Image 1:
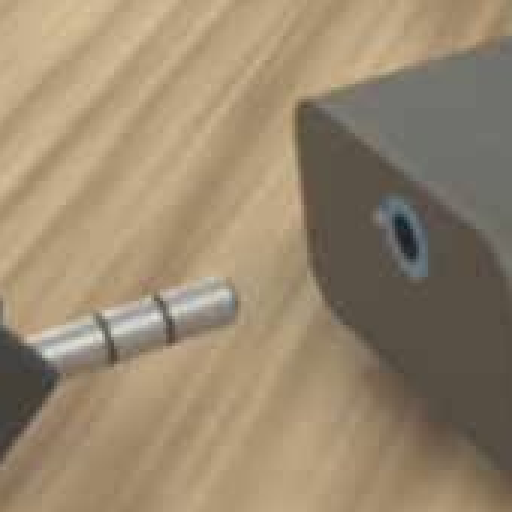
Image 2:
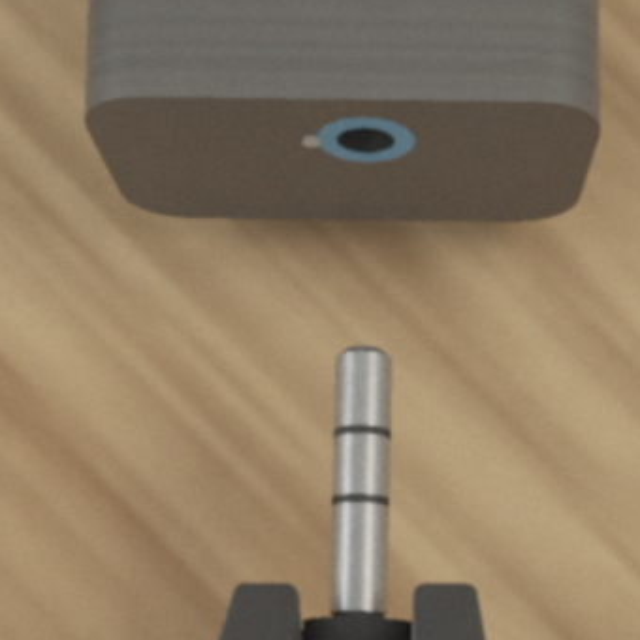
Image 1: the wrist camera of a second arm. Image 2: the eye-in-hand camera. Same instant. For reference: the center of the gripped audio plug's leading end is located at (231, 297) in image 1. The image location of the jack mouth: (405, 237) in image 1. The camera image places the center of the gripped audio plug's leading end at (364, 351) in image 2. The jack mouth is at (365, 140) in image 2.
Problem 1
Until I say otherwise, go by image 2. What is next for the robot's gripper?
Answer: It's lined up and straight, so push it straight in.
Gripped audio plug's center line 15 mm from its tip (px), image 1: (118, 335)
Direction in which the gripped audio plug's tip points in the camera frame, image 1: [0.91, -0.23, 0.35]
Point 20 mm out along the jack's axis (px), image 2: (364, 313)
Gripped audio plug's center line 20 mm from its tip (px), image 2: (360, 530)
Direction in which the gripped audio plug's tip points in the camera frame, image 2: [0.02, -1.00, 0.09]
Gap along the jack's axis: 24.3 mm
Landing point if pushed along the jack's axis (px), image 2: (365, 140)
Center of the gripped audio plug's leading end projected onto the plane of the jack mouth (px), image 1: (405, 237)
